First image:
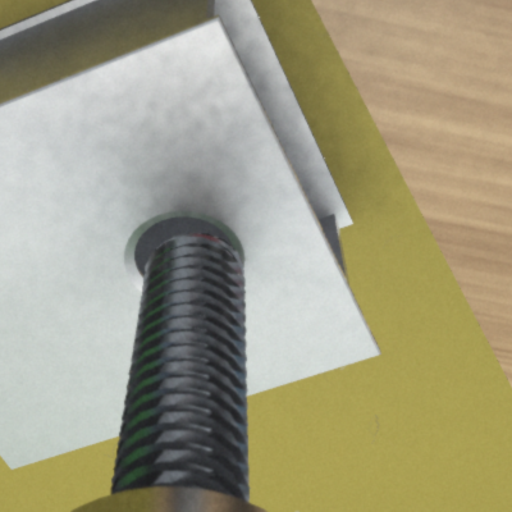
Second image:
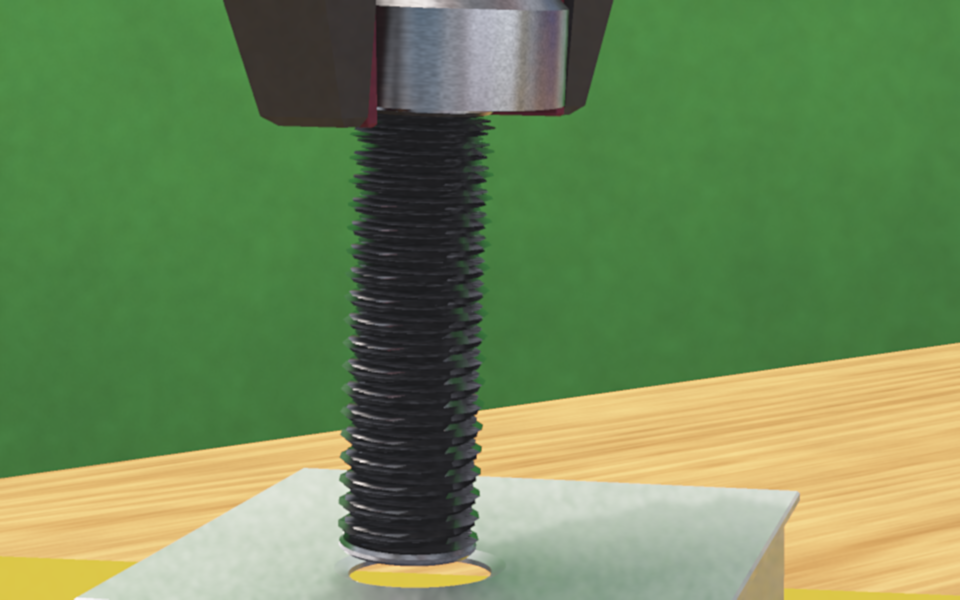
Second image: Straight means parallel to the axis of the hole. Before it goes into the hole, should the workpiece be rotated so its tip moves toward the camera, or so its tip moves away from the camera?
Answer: It should be rotated so its tip moves toward the camera.
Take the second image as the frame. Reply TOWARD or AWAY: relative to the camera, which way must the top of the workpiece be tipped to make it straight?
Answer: AWAY
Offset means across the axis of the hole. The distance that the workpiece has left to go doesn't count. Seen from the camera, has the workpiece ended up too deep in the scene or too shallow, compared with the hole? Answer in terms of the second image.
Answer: Too shallow
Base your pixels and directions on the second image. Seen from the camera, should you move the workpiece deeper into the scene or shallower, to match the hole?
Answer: Deeper
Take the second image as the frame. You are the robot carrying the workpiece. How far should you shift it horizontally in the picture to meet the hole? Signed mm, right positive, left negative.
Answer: +2 mm
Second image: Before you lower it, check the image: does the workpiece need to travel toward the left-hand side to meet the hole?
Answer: No
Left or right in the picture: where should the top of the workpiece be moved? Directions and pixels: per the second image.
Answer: Left
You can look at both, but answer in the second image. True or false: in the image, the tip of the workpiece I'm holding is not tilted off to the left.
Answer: False
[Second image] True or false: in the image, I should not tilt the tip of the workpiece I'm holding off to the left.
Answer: True
